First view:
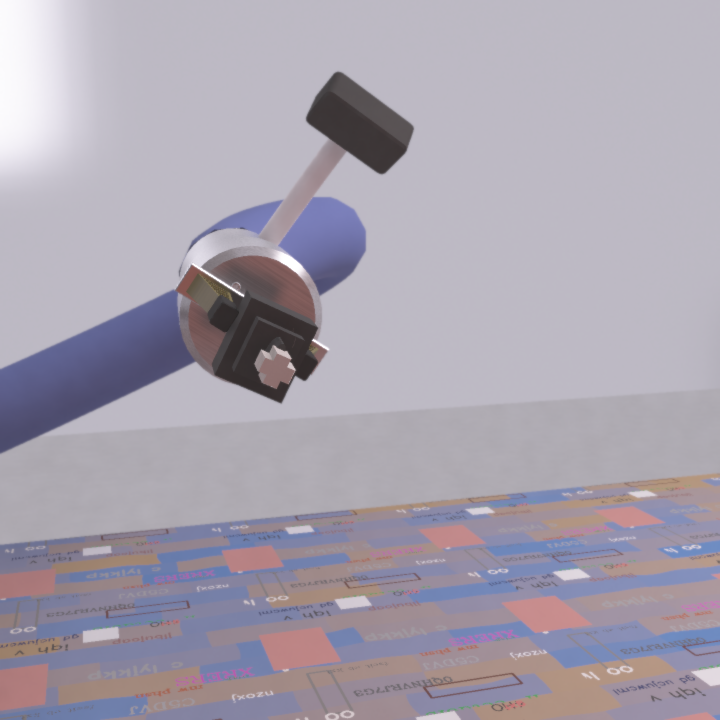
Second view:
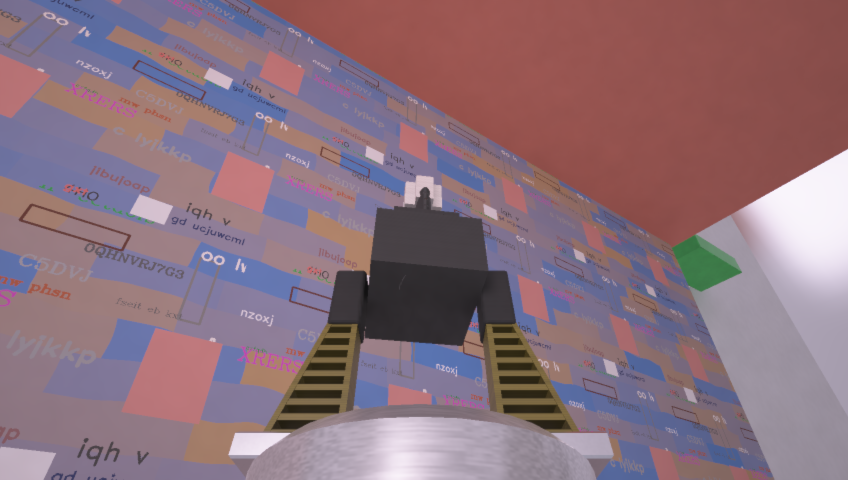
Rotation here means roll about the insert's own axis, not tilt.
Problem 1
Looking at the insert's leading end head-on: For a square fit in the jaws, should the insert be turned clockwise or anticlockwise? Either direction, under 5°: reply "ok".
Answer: clockwise

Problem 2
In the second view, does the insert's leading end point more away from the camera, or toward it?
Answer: away
